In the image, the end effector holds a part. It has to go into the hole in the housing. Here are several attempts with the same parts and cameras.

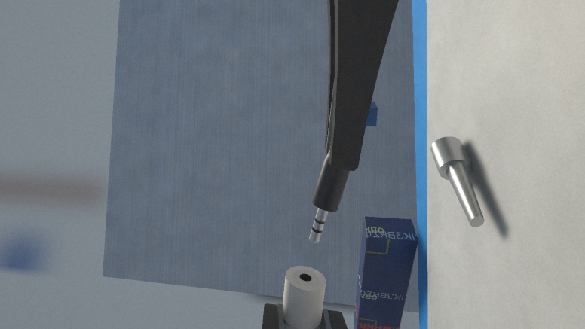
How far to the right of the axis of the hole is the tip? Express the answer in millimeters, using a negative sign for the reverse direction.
1.3

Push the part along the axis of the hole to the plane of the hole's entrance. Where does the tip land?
[309, 272]

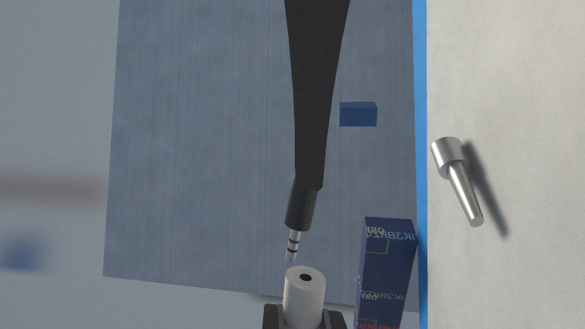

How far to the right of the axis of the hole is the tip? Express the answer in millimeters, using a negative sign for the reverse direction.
-6.0

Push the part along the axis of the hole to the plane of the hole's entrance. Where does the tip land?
[288, 274]

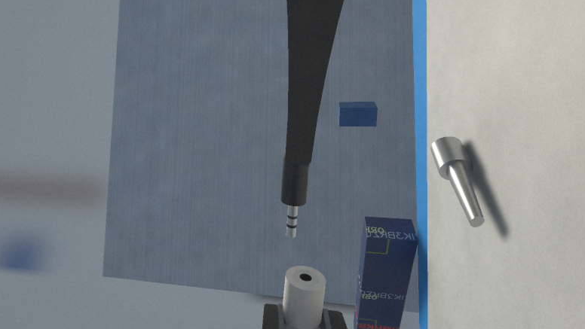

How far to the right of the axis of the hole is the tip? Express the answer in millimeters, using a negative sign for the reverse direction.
-6.6

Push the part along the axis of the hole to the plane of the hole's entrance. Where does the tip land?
[288, 264]

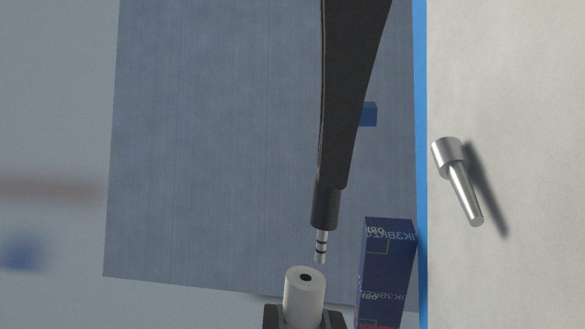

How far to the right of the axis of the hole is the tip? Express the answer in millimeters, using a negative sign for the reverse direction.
4.0

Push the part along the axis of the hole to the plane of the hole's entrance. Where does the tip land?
[317, 279]

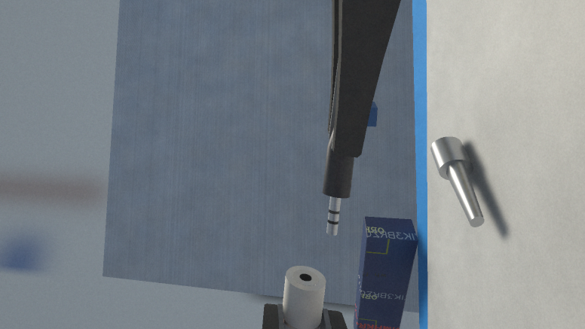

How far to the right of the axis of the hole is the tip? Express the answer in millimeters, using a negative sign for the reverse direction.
6.9

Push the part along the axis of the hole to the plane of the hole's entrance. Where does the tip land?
[325, 280]
